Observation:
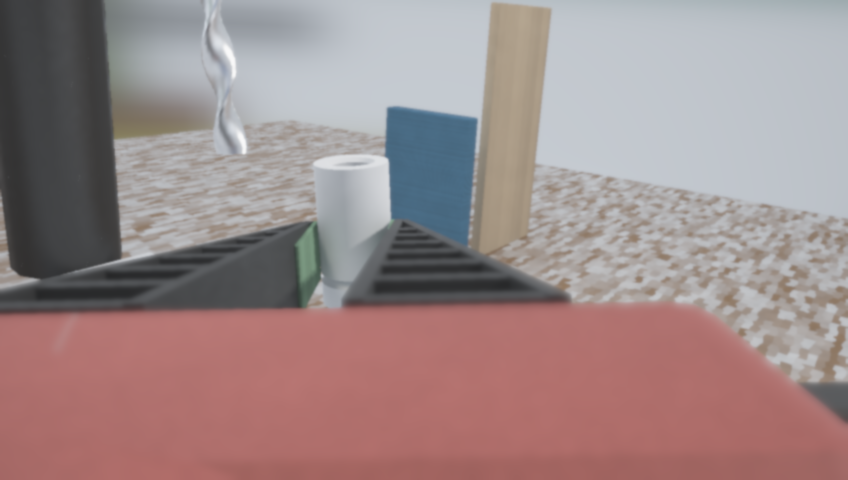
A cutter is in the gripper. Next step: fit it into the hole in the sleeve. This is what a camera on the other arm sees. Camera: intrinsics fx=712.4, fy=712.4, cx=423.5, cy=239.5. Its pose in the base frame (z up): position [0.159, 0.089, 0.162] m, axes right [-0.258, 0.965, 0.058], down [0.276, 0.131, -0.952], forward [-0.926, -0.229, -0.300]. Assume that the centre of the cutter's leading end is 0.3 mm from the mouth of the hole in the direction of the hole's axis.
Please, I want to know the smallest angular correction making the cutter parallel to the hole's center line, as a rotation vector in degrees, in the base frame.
[-3, 1, 0]
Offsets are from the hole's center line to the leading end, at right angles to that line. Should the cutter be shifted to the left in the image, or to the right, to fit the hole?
It should be shifted to the right.
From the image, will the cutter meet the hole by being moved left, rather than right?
No
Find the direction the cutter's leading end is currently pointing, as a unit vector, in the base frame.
[0.00, 0.13, -0.99]
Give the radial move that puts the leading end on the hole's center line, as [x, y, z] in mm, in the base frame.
[3.7, 29.4, 2.2]
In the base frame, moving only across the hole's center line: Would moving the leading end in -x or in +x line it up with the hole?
+x
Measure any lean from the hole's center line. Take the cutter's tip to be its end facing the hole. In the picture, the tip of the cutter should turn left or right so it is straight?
left
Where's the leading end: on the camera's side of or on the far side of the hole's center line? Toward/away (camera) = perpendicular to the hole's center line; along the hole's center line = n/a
far side
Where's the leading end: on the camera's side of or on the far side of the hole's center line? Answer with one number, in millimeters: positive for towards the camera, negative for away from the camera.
-16.3
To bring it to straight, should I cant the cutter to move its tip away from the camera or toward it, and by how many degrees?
Tip away from the camera, 3°
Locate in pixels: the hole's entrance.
[350, 161]
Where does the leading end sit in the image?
[231, 153]
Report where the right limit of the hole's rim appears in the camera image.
[370, 160]
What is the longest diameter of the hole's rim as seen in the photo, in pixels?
40
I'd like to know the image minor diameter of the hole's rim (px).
8
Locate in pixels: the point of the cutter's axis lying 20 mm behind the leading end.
[219, 60]
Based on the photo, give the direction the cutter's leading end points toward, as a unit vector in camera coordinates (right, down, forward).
[0.07, 0.96, 0.26]
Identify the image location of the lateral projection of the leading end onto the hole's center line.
[350, 160]
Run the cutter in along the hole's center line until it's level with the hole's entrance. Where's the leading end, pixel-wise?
[231, 154]
